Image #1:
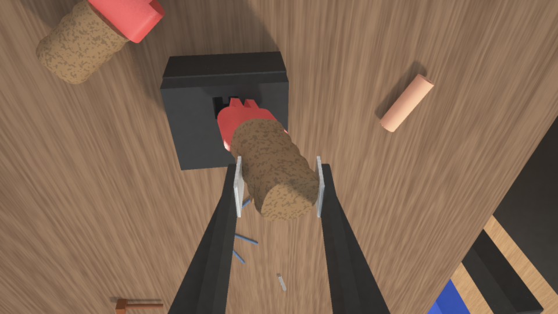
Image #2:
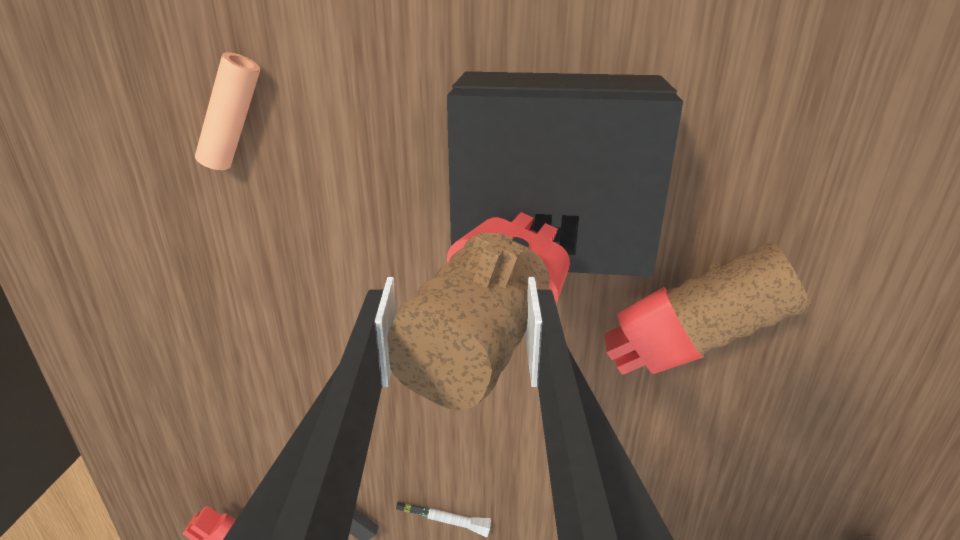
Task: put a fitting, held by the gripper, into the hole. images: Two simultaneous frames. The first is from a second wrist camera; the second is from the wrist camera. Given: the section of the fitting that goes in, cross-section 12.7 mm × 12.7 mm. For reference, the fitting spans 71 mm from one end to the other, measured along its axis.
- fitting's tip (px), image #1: (239, 108)
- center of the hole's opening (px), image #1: (226, 107)
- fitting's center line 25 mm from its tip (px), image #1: (254, 134)
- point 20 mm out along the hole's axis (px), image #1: (226, 128)
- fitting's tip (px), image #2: (533, 236)
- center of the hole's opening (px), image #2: (555, 234)
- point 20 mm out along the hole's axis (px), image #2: (555, 263)
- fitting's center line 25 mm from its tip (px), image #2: (507, 270)
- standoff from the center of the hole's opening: 2.0 mm
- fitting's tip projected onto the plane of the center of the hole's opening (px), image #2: (533, 234)
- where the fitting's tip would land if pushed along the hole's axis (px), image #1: (239, 106)
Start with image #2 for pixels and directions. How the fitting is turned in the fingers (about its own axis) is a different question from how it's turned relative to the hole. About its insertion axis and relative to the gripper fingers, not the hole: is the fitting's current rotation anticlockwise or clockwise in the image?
clockwise
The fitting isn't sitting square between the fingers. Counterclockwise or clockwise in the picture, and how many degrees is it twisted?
Clockwise, 17°
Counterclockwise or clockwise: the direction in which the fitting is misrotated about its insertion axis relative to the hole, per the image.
clockwise
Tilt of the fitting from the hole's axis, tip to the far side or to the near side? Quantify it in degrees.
far side, 1°
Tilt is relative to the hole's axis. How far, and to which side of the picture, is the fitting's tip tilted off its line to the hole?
15° to the right
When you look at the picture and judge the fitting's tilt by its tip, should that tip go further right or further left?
The tip should go further left.
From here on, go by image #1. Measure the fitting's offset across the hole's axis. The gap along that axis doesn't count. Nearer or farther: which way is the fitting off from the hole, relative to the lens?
Nearer
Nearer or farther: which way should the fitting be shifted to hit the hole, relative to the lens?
Farther
